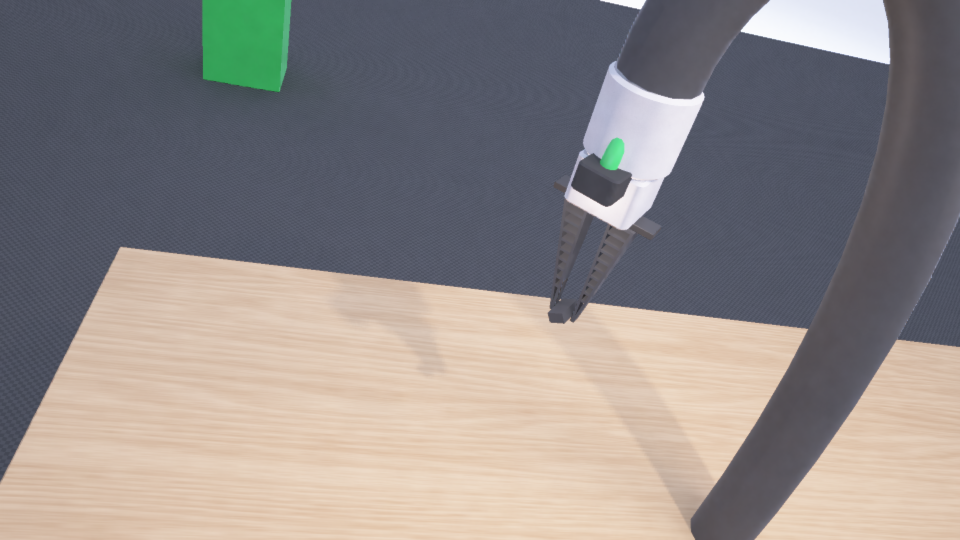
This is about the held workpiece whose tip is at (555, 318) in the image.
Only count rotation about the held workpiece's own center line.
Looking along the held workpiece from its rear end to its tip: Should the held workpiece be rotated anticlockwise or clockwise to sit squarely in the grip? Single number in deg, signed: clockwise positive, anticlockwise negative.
-32
